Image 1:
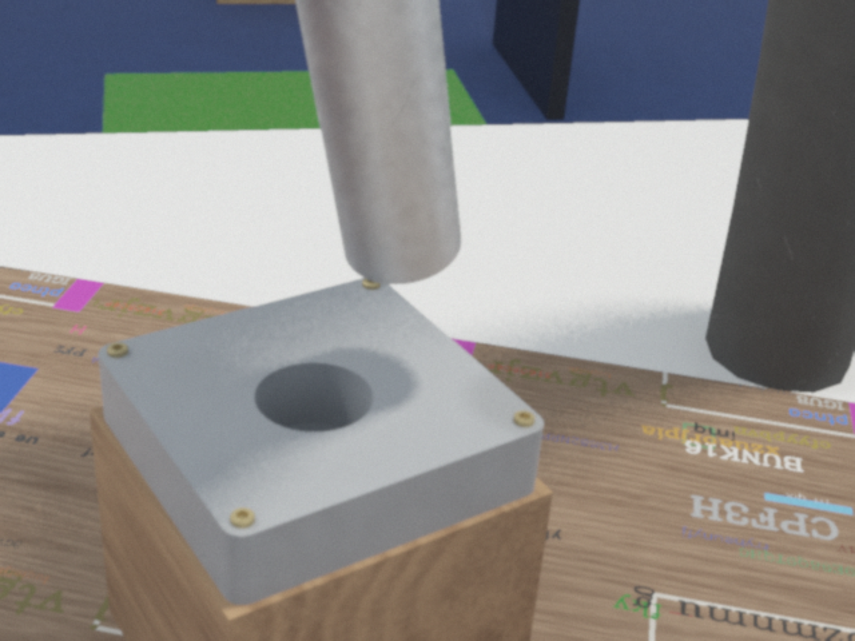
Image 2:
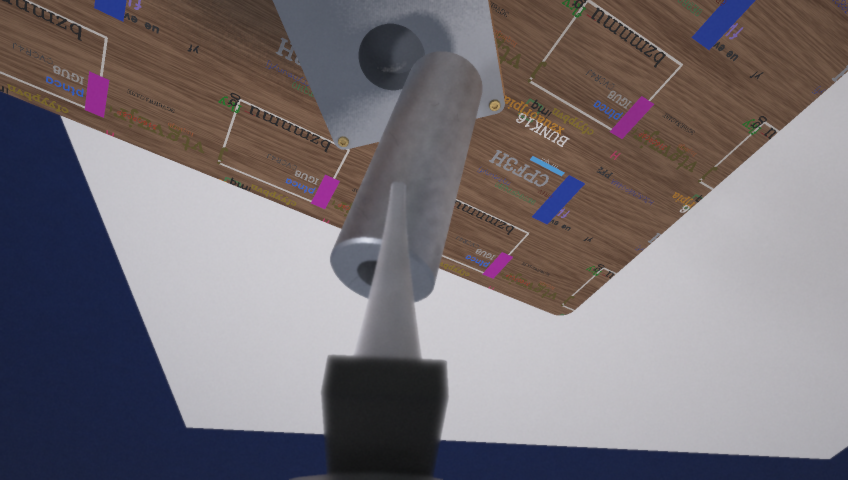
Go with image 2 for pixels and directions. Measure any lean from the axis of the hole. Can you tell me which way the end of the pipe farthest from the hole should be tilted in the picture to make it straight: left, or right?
Right

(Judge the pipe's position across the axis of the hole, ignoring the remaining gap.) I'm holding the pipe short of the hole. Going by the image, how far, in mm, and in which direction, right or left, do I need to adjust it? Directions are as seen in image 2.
24.7 mm, left

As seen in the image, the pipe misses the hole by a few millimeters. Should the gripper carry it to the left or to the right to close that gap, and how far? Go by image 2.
To the left, 24.7 mm

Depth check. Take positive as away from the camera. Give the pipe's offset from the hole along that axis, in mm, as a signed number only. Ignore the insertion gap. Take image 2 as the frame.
-4.8

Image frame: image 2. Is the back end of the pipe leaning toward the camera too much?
No

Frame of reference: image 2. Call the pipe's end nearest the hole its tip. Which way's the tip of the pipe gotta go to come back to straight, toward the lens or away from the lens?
Away
